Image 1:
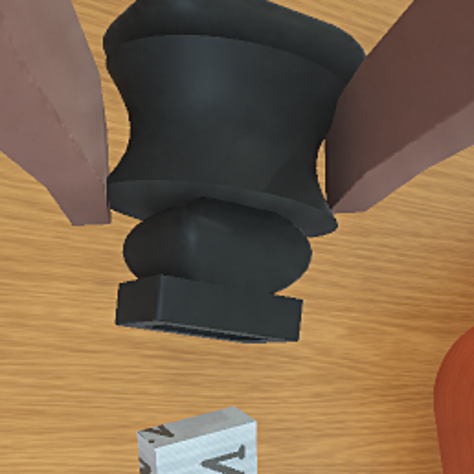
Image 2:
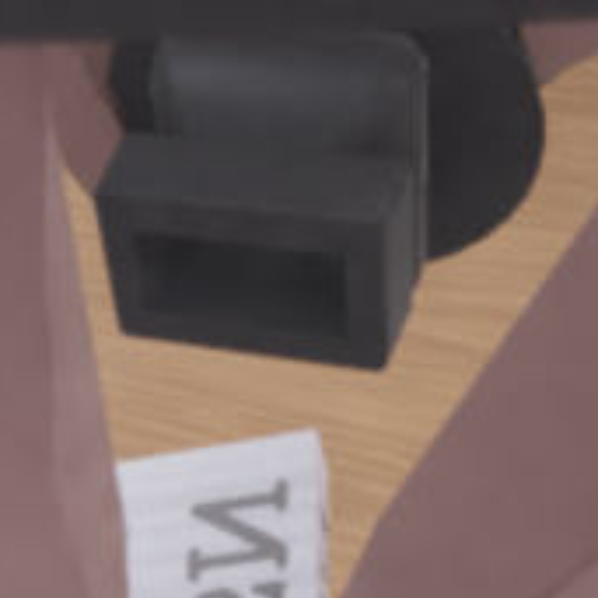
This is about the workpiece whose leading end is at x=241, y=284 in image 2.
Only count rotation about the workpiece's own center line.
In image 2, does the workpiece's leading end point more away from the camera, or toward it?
Toward

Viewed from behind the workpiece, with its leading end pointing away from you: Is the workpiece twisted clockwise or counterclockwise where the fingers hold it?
Counterclockwise

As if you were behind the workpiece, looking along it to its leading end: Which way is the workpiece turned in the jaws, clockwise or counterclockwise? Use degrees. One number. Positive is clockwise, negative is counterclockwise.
-27.0

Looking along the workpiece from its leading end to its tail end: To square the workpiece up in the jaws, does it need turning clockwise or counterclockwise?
Counterclockwise

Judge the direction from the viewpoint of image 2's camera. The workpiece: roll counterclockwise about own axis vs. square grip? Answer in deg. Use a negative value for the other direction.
-27.0
